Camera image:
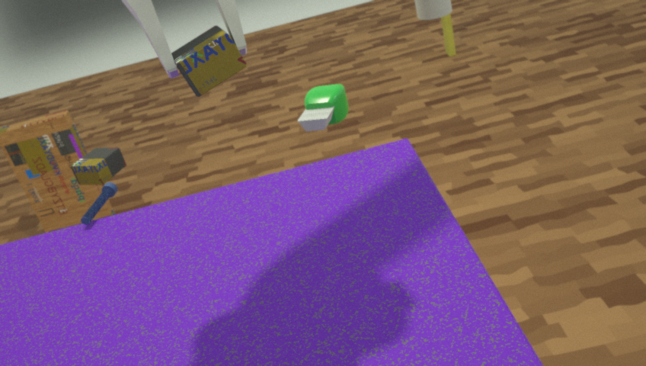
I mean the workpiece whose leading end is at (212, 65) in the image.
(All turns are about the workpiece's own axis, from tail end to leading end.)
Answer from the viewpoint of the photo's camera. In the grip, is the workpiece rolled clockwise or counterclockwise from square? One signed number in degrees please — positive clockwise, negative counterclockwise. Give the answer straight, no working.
-14
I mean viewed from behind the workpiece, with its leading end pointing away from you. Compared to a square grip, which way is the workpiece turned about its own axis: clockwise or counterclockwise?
Clockwise
